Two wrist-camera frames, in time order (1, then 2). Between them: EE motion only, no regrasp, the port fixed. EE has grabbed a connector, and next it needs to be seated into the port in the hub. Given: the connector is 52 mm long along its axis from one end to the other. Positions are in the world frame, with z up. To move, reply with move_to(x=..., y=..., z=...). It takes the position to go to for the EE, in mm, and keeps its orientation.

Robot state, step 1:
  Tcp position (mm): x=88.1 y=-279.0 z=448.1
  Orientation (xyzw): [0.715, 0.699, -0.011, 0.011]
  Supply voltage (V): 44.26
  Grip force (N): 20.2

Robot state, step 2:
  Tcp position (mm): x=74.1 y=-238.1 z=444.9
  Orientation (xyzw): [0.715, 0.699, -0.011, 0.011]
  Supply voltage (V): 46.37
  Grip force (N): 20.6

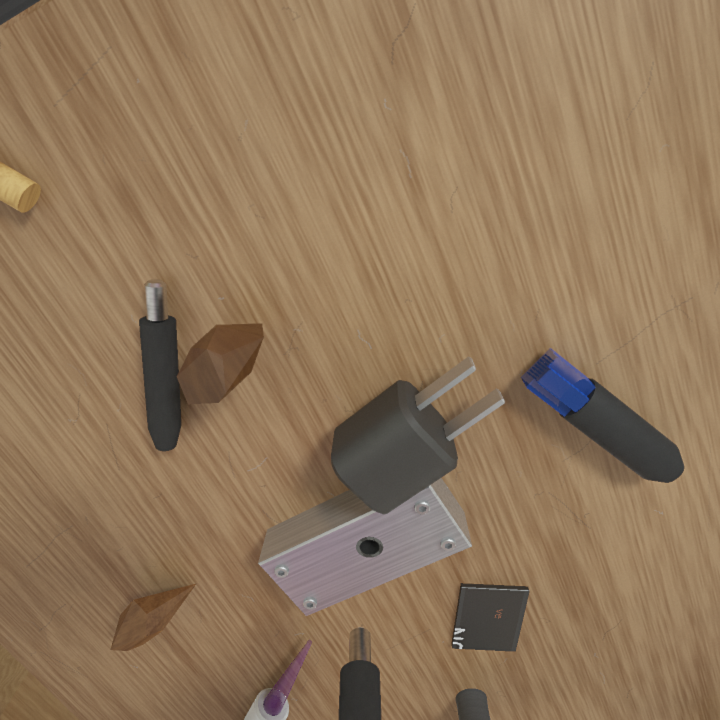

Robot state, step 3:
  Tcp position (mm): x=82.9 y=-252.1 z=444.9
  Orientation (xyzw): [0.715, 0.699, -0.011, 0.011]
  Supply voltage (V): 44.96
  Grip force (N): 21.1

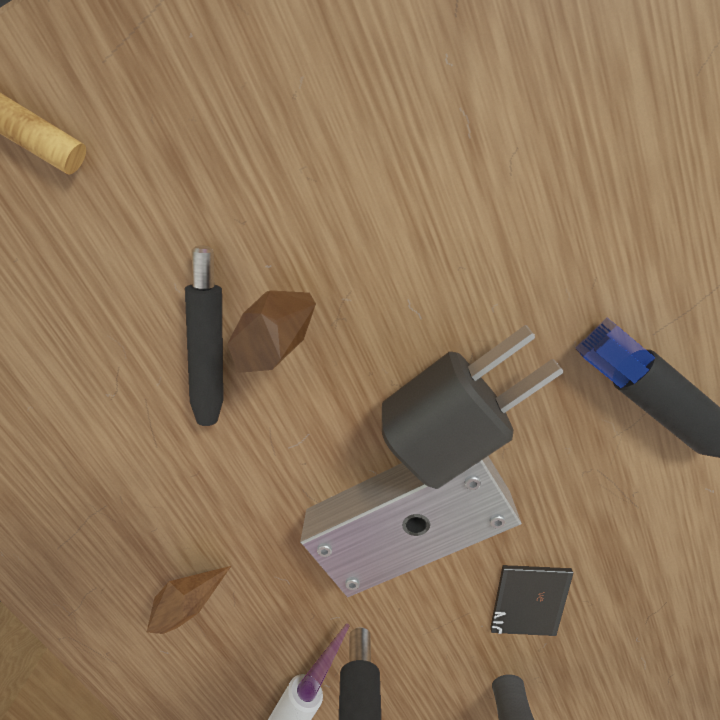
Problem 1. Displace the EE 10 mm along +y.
move_to(x=82.9, y=-242.1, z=444.9)
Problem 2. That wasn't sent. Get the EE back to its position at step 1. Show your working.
Now at x=82.9 y=-252.1 z=444.9
Move by x=5.2 y=-26.9 z=3.2
x: 82.9 + 5.2 = 88.1
y: -252.1 - 26.9 = -279.0
z: 444.9 + 3.2 = 448.1
So: move_to(x=88.1, y=-279.0, z=448.1)
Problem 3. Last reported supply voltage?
44.96 V
